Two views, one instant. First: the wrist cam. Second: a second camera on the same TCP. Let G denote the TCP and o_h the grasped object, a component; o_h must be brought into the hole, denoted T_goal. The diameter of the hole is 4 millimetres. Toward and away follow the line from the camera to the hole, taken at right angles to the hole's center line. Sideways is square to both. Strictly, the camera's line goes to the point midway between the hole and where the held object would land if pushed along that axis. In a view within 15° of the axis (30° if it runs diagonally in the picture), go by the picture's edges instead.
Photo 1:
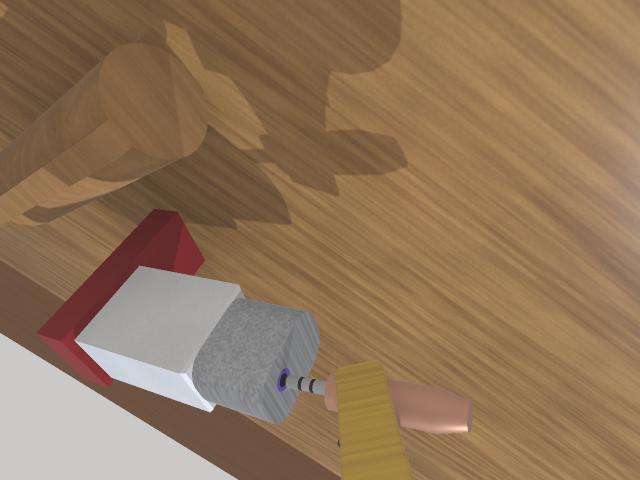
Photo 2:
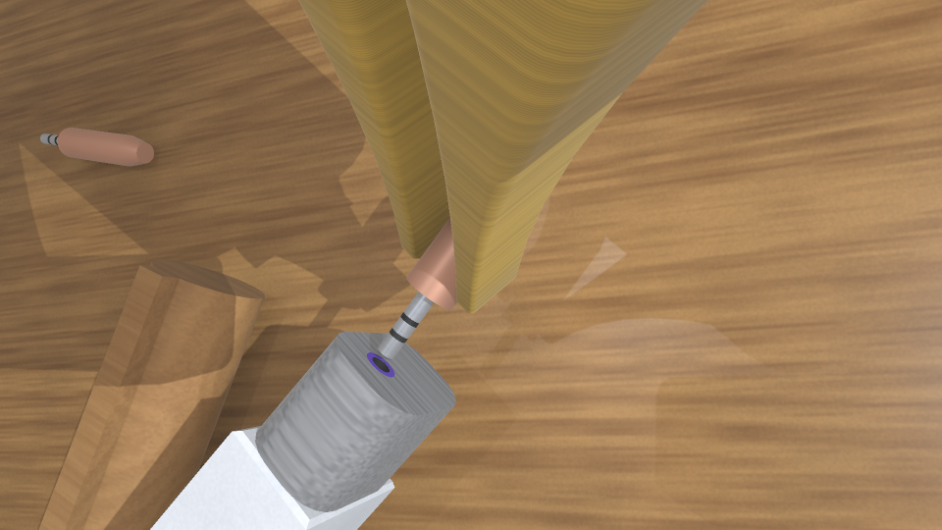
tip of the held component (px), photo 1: x=287, y=380
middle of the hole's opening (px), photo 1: x=283, y=379
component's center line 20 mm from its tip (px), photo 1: x=355, y=394
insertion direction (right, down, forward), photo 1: [-0.89, -0.11, 0.44]
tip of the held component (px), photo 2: x=383, y=355
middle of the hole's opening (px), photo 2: x=380, y=364
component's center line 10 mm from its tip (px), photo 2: x=415, y=311
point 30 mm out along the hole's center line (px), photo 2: x=488, y=240
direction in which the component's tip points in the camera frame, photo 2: [-0.59, 0.81, 0.07]
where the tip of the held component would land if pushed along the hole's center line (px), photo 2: x=378, y=362
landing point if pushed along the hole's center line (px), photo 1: x=282, y=379

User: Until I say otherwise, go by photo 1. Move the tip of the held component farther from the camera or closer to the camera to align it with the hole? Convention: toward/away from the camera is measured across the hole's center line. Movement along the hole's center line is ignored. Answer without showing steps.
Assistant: farther

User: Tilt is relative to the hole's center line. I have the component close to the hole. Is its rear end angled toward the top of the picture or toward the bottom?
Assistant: Top

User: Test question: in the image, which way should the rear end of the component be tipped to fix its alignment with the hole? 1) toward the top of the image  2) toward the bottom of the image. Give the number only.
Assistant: 2
